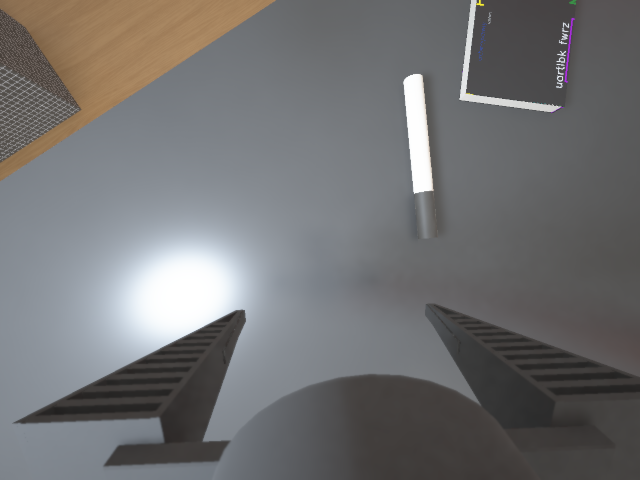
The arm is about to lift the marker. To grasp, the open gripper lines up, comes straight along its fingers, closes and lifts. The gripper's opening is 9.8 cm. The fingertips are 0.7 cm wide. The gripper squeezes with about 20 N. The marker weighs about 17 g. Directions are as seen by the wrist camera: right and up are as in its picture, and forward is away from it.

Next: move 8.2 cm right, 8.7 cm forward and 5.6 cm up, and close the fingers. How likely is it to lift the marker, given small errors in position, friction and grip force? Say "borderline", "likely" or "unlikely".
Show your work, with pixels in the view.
Open fingertips: [367, 222] and [479, 219]
Their height above the table: 0.9 cm
Way in: clear.
The fingers overlap it by 0.9 cm from their tips.
Width at the pads: 1.6 cm
Once gripped, the pads press on it head-on.
Weight: about 17 g
Center of mass: [420, 159]
The pads can hold that.
Answer: likely
